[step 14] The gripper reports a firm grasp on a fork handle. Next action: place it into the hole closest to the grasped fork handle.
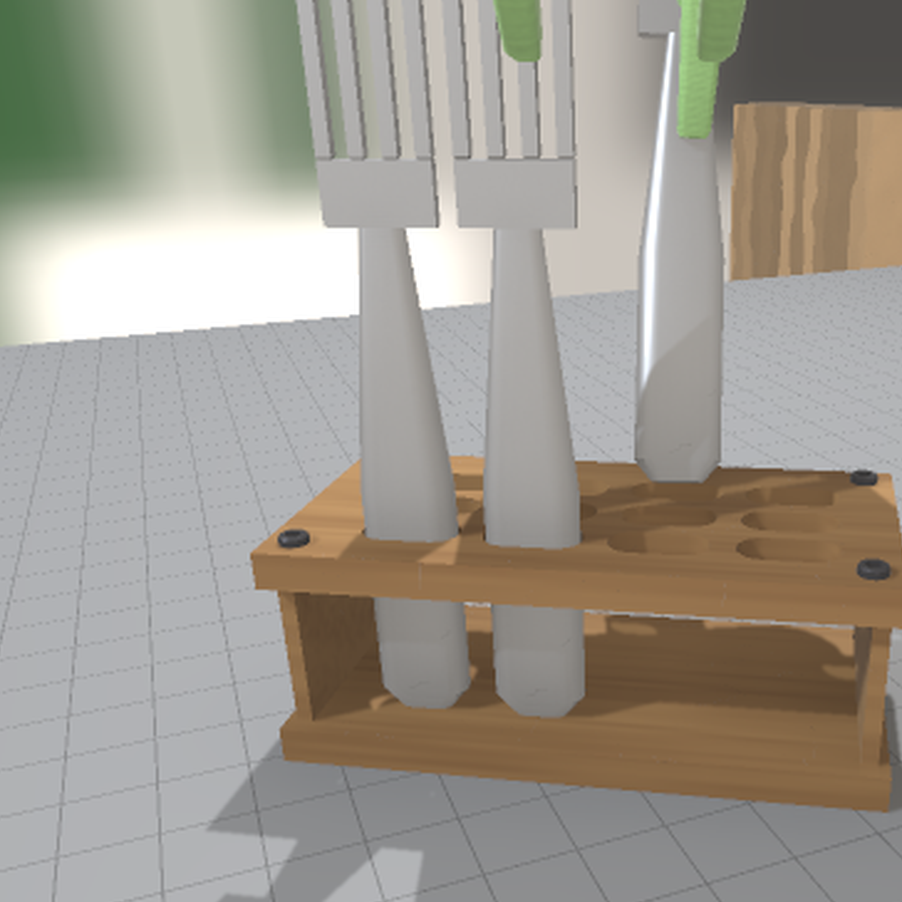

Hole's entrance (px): (676, 491)
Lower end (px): (677, 481)
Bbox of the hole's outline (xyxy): [630, 482, 722, 501]
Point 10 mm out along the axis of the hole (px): (676, 441)
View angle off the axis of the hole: 69.6°
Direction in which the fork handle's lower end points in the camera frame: [-0.02, 1.00, -0.03]
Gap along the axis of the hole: 1 mm
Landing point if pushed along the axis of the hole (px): (676, 488)

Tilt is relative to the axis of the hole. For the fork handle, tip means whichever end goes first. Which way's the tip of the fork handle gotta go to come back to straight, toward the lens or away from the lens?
Away

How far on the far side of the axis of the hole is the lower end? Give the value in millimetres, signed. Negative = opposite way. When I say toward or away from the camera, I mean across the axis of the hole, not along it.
2

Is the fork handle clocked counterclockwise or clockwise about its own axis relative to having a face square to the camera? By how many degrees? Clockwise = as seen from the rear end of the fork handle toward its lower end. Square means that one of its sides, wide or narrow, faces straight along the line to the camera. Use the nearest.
Counterclockwise, 6.0°

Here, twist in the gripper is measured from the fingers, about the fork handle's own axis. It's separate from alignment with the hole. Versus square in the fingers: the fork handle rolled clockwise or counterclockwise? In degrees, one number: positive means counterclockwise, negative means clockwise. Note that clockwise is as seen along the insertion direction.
-1.0

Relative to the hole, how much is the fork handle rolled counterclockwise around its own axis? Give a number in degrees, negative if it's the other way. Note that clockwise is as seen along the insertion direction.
12.4
